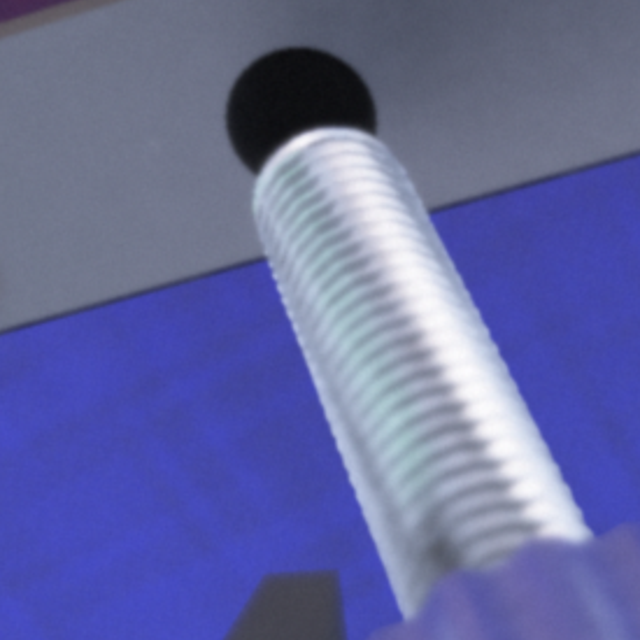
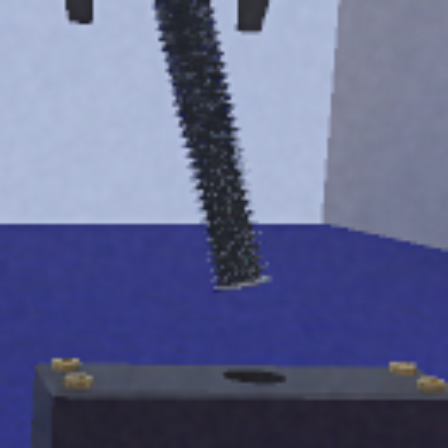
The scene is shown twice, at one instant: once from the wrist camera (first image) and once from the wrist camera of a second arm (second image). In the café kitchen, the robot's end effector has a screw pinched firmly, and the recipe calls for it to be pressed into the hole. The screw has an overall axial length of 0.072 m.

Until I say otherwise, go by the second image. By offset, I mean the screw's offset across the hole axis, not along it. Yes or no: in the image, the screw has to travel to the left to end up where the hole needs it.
No

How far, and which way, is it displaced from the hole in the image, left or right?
4 mm left

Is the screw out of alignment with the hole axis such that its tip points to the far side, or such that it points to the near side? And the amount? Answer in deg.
6° to the near side

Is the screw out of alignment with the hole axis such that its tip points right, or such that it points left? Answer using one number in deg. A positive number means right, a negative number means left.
16
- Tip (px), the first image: (328, 195)
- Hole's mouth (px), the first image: (301, 120)
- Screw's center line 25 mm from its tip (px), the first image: (406, 370)
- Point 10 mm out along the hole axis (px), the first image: (290, 165)
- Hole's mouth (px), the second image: (254, 376)
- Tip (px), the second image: (242, 287)
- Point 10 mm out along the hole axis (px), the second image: (257, 326)
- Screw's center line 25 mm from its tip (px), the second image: (215, 160)
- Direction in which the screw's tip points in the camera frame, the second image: [0.21, 0.98, 0.06]
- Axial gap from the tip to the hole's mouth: 18 mm
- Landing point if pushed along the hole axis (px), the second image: (236, 376)
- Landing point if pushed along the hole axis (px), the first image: (343, 114)

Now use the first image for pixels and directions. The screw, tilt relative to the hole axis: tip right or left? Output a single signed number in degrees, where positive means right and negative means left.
-17
